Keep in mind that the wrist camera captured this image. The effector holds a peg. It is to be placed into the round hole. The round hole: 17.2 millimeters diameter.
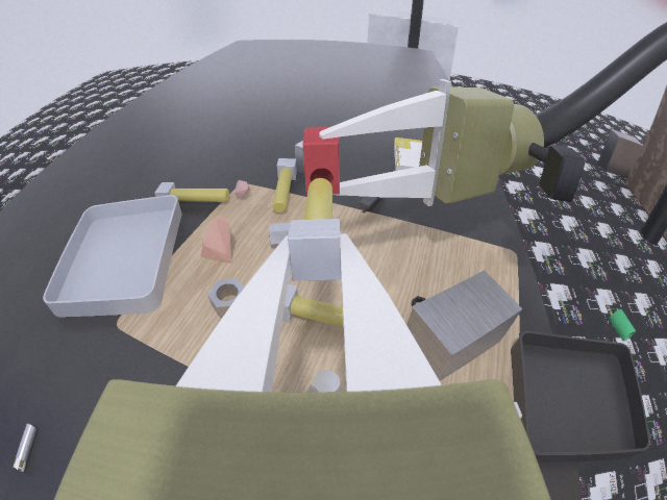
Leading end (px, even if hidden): (320, 188)
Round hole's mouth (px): (321, 178)
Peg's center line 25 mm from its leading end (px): (319, 201)
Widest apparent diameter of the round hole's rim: 23 px
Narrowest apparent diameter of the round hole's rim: 20 px
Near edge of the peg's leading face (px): (320, 179)
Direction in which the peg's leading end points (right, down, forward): [-0.01, -0.50, 0.87]
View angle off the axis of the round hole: 27.6°
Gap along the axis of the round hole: 11 mm
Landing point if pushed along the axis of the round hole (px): (320, 181)
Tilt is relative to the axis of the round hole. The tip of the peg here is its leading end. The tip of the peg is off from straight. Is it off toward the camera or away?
away
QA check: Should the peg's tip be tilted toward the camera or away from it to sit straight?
The tip should be tilted 9.2° toward the camera.
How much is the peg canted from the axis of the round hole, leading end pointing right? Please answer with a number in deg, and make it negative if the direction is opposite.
0.6
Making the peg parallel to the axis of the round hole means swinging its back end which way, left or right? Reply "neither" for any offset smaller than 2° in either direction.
neither
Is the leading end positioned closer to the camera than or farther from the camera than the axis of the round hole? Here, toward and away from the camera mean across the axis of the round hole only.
Farther
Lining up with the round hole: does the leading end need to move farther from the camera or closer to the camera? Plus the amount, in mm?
2 mm closer
